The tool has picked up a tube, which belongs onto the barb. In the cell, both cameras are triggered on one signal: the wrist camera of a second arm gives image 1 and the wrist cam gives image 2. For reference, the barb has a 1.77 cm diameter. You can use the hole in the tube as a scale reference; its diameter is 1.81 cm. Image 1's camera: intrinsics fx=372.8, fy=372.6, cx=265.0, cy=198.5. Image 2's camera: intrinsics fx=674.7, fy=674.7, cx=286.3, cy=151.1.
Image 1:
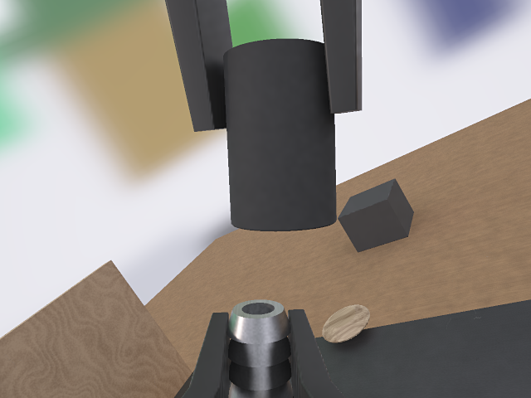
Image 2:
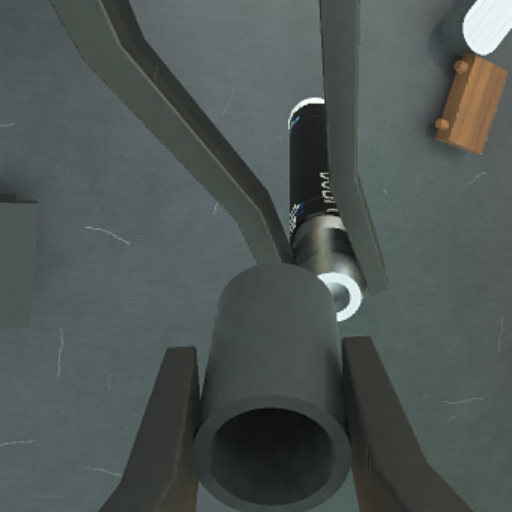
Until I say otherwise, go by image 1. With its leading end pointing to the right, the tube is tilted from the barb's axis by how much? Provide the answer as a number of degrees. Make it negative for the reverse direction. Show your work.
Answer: Leading end at (283, 221)
30 mm back along its center line: (278, 79)
If it were straight, that would be at (279, 80)
The difference has a component of 1.1 px to the left
At about 4.79 px/mm, that's 1.1 / 4.79 = 0.2 mm
Its back end leans asin(0.2 / 30) = 0° that way
Answer: 0
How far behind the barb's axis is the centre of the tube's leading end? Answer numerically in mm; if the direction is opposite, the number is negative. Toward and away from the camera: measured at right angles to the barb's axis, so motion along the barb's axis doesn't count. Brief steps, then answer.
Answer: Image 1: leading end at (283, 221), barb at (258, 308)
Image 2: leading end at (276, 313), barb at (331, 297)
Let g be the gap along the axis, d the offset away from image 1's camera, and s the offset to the right in image 1
s ≈ 6.6 mm
In image 1 it looks 17.7 mm out along the axis: 0.94 g + 0.35 d - 0.01 s = 17.7
In image 2 it looks 2.0 mm out along the axis: 0.58 g + 0.79 d + 0.19 s = 2.0
Solving: g = 25.5 mm, d = -17.8 mm
Answer: -17.8
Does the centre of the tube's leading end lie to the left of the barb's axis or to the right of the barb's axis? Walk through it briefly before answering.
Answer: Leading end at (283, 221), barb at (258, 308)
Gap along the axis ≈ 25.7 mm
Pushed straight on, it lands at (286, 337)
Its miss has a component of 27.1 px to the right
Scale that way ≈ 4.09 px/mm
Offset = 27.1 / 4.09 = 6.6 mm
Answer: Right
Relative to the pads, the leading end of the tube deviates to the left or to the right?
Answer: Left
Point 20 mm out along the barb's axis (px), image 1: (255, 234)
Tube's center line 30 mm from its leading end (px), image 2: (272, 433)
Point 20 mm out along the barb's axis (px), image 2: (337, 355)
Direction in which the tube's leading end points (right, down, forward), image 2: [0.01, -0.37, 0.93]
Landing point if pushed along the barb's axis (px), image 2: (278, 243)
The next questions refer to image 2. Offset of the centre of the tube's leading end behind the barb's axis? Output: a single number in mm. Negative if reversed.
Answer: -15.2
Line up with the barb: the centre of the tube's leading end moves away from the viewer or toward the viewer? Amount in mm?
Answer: Away, 15.2 mm
